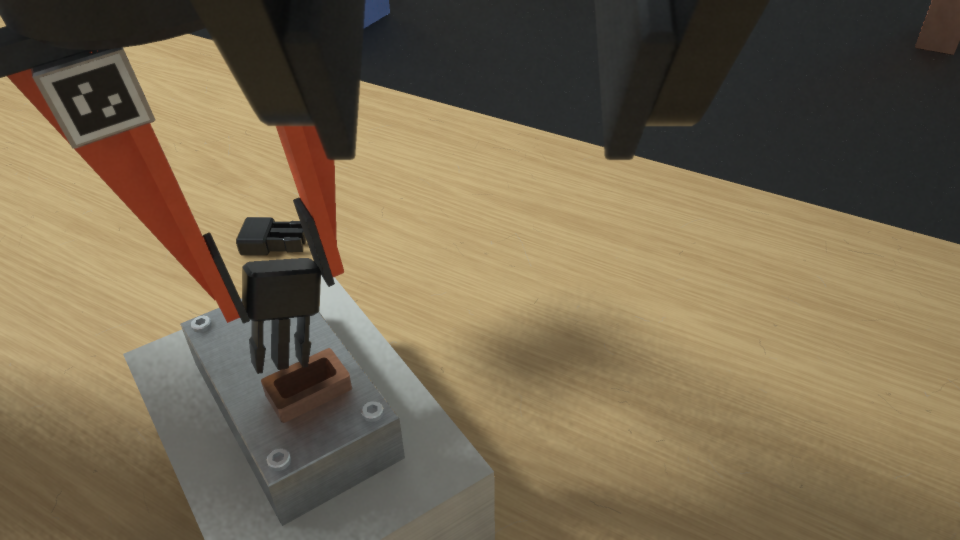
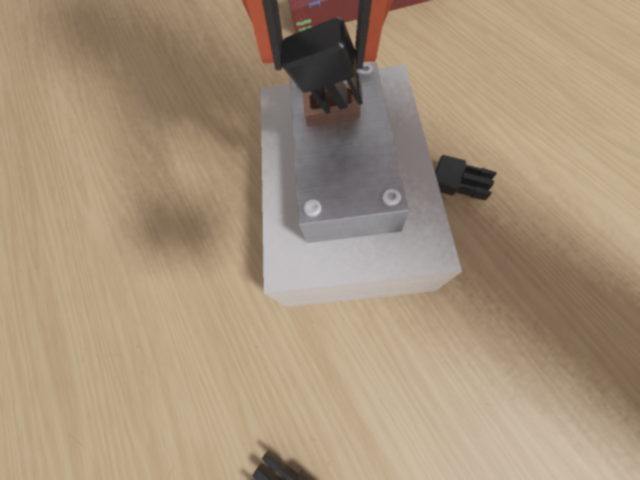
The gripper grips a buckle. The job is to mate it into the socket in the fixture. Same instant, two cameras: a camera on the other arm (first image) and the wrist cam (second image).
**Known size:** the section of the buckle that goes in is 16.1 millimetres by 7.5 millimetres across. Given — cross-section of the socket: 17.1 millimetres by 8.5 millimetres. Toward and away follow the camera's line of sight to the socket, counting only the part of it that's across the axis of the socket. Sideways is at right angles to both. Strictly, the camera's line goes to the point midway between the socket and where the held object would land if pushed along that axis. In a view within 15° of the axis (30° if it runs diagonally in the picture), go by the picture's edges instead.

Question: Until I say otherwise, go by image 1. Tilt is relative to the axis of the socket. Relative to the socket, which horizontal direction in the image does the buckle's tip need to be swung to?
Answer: Right
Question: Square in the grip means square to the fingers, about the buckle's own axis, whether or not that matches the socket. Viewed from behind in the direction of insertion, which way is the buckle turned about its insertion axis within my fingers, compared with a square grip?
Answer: Anticlockwise
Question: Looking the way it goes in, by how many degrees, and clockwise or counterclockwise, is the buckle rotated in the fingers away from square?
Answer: It's rotated 3° counterclockwise away from square.
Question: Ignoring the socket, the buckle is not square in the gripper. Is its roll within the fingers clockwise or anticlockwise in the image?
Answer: Anticlockwise
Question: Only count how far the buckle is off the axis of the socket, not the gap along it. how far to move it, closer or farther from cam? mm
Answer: closer, 4.4 mm
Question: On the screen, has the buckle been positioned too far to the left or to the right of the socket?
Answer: It has been positioned too far to the left.
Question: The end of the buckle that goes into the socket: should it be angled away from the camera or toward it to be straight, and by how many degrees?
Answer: Away from the camera, 16°
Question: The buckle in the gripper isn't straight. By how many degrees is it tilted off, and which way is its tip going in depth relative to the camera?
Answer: 16°, tip toward the camera
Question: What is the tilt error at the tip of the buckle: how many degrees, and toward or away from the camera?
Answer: 16° toward the camera
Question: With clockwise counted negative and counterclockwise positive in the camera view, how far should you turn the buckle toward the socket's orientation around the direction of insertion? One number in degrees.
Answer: +6°
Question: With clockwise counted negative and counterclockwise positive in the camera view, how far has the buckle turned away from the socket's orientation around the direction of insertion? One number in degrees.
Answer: -6°
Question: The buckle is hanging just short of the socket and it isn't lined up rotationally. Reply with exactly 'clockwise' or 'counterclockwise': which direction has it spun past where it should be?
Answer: clockwise
